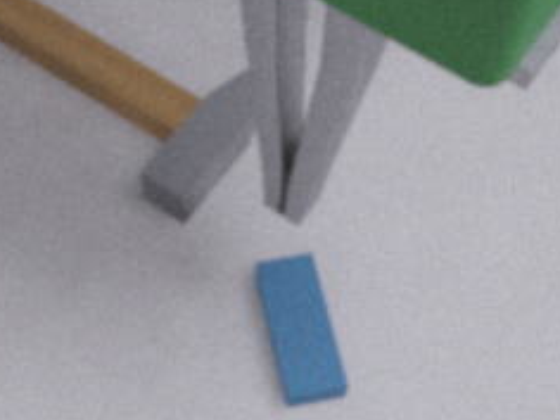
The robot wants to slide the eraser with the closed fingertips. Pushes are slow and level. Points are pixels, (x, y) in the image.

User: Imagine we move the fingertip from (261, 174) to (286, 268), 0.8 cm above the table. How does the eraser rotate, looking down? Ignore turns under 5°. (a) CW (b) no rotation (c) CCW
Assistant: b
